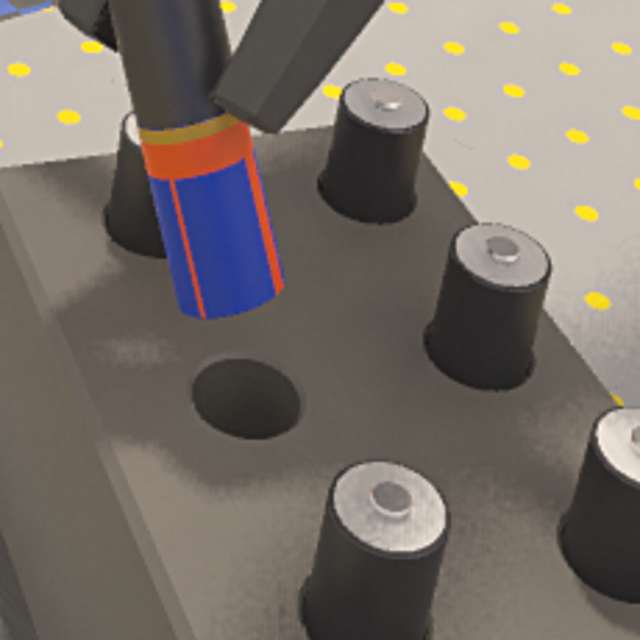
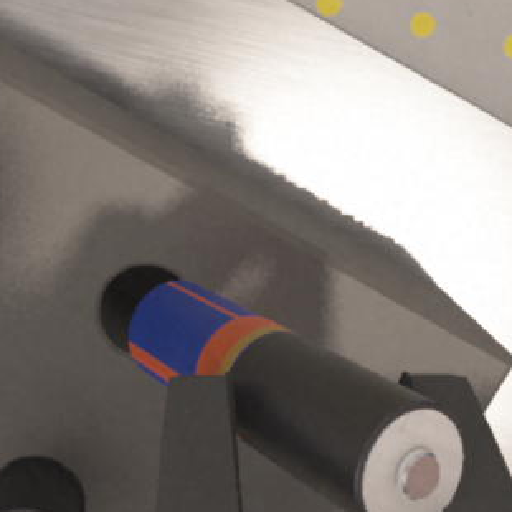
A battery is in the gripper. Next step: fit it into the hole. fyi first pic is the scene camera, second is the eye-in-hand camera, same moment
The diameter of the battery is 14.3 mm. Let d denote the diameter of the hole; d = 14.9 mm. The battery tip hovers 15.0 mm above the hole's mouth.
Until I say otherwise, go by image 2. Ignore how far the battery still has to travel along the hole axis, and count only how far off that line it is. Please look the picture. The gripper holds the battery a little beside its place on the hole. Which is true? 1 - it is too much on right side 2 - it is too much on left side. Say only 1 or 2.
1

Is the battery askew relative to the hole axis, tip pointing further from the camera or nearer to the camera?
Nearer

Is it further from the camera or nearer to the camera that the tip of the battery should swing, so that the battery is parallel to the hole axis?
Further

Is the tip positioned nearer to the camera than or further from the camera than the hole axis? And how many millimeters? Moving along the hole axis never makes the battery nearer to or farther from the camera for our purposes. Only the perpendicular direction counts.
Nearer, 1.9 mm

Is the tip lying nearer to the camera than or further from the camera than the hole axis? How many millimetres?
Nearer, 1.9 mm

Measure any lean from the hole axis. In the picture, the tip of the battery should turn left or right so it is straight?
right

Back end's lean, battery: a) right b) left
a

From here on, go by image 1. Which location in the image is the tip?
(232, 295)

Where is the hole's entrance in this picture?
(247, 394)

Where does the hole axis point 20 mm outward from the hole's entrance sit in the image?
(269, 272)

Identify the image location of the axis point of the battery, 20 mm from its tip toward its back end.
(198, 149)

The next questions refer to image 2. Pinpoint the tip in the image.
(172, 328)

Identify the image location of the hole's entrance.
(146, 312)

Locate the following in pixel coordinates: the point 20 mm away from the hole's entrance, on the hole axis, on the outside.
(145, 353)

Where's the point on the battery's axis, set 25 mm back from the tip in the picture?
(272, 387)

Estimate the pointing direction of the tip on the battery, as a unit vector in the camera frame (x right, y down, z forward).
[-0.45, -0.10, 0.89]

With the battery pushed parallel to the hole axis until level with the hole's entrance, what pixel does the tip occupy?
(170, 300)

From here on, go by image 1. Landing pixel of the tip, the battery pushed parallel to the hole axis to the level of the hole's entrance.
(216, 386)

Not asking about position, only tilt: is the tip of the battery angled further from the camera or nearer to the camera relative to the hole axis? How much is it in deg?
Nearer, 16°

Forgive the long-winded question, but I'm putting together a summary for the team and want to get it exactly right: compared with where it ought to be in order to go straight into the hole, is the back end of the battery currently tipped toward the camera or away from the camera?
Away
